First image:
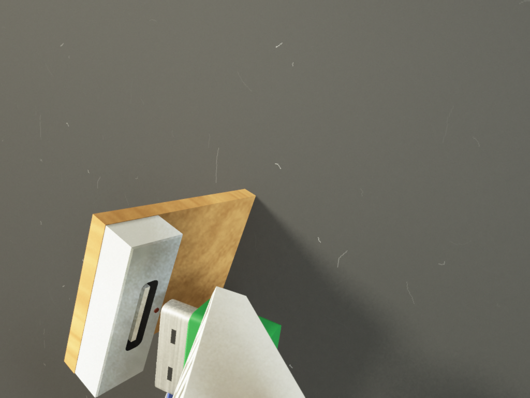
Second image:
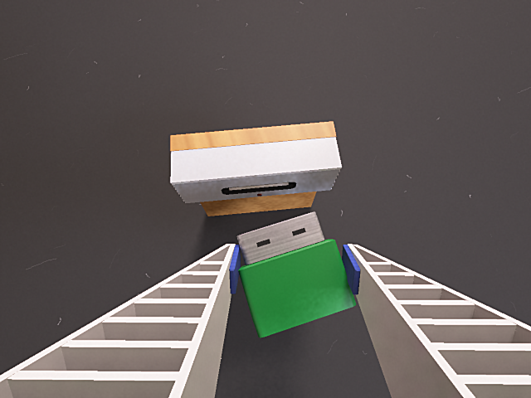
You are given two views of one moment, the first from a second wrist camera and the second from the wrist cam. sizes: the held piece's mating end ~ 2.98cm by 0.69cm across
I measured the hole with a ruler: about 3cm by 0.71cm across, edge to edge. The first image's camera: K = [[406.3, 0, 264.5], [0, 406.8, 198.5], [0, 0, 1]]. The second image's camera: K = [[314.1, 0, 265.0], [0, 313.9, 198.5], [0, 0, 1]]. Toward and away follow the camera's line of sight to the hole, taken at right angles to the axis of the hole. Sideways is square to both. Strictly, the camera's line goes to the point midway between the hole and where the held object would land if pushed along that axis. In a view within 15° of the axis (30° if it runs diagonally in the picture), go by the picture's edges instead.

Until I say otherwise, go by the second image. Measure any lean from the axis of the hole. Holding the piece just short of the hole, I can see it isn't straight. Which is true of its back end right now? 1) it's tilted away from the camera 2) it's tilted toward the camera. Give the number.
1

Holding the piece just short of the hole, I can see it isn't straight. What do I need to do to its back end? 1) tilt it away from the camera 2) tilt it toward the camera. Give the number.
2

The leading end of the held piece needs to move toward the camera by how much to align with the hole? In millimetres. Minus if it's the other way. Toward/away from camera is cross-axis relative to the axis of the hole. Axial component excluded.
-5.4

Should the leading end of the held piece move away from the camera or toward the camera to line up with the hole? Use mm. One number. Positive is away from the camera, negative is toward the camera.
5.4

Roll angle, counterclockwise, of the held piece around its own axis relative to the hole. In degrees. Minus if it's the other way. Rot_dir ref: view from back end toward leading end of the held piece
0

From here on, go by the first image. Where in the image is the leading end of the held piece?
x=164, y=343

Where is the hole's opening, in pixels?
x=141, y=316

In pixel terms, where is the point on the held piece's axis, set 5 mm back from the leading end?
x=177, y=349

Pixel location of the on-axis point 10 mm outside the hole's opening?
x=160, y=334

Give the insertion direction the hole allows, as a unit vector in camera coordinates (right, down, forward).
[-0.75, -0.46, 0.46]

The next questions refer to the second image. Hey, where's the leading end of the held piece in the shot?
x=276, y=224

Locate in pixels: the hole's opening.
x=259, y=188

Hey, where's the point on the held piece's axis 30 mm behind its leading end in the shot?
x=301, y=305

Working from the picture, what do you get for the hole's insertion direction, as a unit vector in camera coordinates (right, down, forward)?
[-0.09, -0.93, 0.37]

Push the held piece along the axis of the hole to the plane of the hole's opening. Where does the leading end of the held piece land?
x=271, y=181

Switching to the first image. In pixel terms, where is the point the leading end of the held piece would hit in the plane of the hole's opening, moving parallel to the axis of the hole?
x=131, y=310
